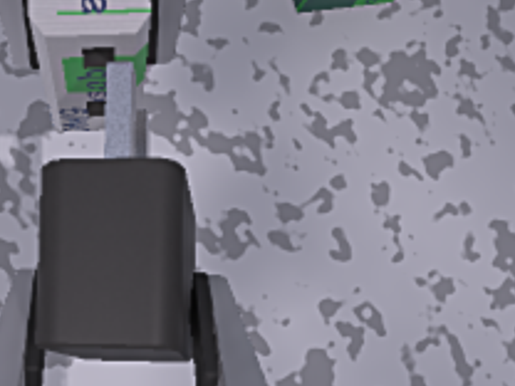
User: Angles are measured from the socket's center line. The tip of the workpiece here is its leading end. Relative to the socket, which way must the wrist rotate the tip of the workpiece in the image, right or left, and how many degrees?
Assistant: Left, 3 degrees

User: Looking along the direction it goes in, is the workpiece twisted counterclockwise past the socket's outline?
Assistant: Yes.

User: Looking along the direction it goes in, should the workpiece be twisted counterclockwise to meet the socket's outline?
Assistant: No.

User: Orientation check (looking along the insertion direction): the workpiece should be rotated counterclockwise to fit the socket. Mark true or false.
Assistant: False

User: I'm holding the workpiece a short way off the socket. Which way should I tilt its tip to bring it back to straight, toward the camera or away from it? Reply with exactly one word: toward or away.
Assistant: away

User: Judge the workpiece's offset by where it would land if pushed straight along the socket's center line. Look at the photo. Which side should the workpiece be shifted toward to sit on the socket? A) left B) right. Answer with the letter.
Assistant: A

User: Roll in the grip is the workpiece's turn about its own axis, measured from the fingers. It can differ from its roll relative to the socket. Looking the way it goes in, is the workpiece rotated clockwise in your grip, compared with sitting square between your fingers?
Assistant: No

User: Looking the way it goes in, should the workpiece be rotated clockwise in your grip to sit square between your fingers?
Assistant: Yes
